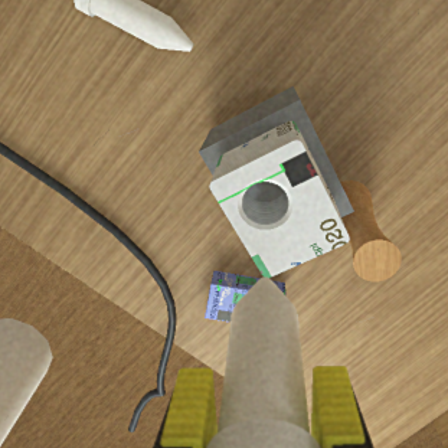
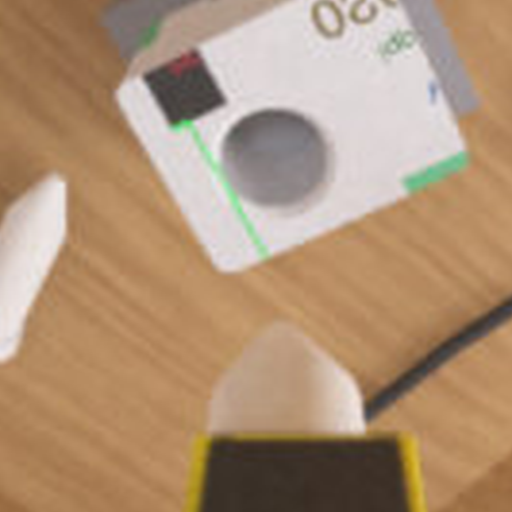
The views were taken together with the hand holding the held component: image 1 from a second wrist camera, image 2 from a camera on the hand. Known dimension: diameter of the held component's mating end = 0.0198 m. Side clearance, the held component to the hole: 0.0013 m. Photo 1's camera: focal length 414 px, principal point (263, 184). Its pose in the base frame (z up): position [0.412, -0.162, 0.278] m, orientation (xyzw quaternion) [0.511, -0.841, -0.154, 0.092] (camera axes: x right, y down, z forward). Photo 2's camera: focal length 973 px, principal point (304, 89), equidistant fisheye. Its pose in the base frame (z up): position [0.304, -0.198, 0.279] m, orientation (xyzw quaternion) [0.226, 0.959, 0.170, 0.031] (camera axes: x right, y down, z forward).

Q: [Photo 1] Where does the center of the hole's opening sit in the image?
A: (265, 205)
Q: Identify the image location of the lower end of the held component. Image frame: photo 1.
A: (265, 283)
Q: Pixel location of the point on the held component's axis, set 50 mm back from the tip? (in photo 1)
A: (264, 416)
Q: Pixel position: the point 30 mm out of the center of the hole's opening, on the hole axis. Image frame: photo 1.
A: (265, 234)
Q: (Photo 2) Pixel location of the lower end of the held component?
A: (282, 334)
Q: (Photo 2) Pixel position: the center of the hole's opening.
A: (273, 162)
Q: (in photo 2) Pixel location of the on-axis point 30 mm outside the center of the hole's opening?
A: (271, 233)
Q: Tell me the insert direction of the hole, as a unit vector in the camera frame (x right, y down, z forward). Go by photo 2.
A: [-0.02, -0.34, 0.94]
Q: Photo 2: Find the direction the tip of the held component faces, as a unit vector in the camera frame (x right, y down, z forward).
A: [-0.04, -0.34, 0.94]
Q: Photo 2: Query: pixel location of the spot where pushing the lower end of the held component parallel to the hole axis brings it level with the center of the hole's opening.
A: (283, 163)
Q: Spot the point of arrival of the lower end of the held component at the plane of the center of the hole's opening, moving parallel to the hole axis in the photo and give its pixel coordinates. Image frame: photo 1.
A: (265, 209)
